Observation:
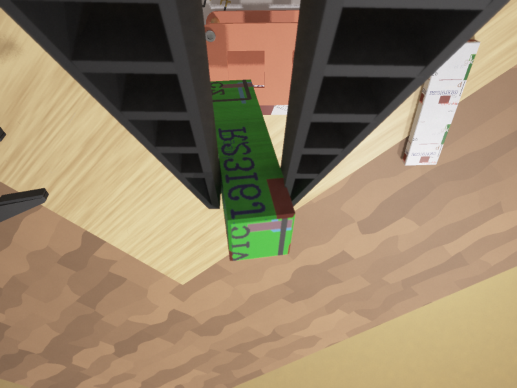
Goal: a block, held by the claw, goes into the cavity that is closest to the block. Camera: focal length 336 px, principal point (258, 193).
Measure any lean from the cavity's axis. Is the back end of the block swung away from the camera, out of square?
Yes
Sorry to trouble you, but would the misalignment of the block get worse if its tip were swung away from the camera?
No
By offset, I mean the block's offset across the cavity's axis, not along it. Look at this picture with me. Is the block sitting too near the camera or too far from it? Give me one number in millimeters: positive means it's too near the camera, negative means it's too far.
-3.8 mm
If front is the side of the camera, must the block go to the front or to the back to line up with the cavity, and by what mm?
To the front, 3.8 mm.
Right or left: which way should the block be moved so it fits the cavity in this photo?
right
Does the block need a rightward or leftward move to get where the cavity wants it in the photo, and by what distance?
Rightward, 6.9 mm
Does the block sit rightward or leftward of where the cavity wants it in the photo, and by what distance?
Leftward, 6.9 mm
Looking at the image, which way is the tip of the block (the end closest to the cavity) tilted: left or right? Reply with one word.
left
